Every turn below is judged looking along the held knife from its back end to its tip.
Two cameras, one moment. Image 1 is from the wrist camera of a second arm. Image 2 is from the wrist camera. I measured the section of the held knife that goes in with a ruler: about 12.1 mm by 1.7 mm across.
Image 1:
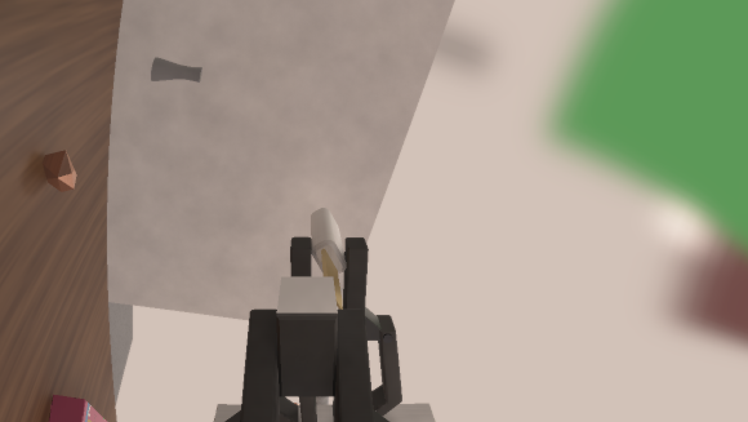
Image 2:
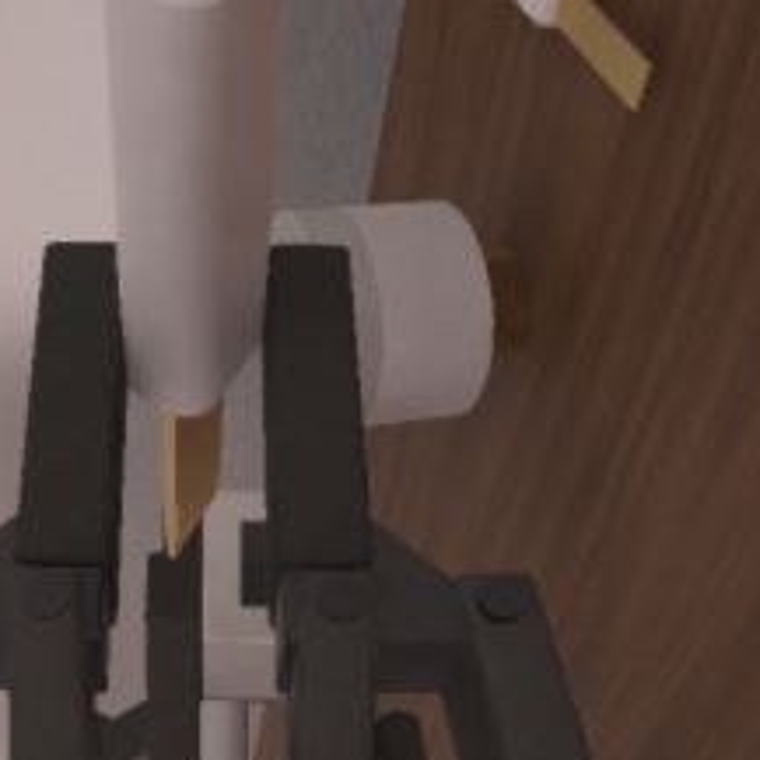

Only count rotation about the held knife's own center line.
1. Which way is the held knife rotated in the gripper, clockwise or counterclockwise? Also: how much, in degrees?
Clockwise, 29°
